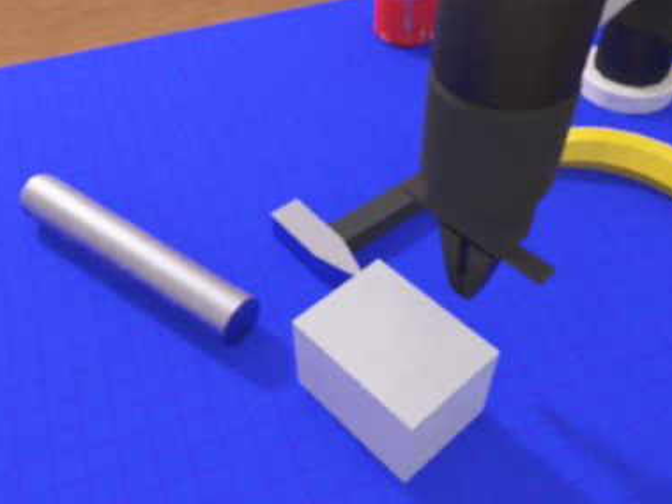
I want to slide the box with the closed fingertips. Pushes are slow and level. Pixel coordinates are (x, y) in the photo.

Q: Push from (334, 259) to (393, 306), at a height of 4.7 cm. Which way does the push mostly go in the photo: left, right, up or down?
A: right

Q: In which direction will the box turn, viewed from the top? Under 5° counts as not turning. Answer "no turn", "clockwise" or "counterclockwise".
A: clockwise
